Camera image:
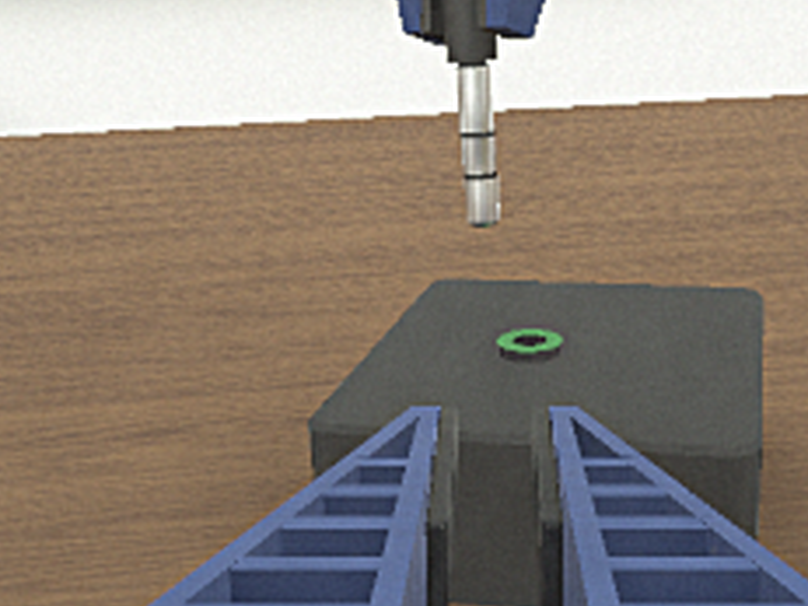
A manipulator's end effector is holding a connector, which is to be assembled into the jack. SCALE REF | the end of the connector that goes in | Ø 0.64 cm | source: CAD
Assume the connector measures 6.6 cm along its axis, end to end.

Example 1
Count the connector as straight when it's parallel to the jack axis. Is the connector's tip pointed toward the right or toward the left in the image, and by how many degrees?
Toward the right, 2°
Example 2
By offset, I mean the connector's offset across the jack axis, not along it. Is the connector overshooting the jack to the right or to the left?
left
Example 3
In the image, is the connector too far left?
Yes
